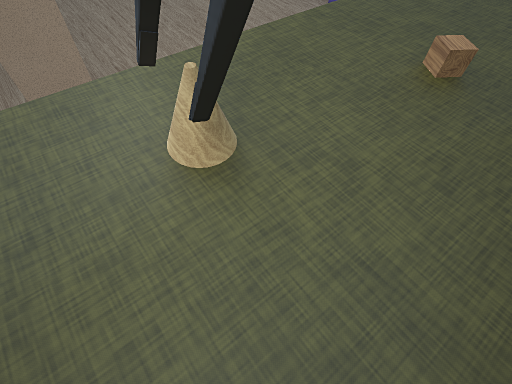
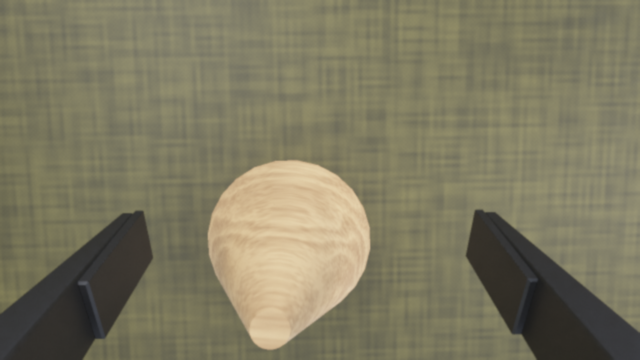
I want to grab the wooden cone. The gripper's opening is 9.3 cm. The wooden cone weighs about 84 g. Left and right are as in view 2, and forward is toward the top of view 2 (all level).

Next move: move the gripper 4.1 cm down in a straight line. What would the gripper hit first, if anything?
Nothing
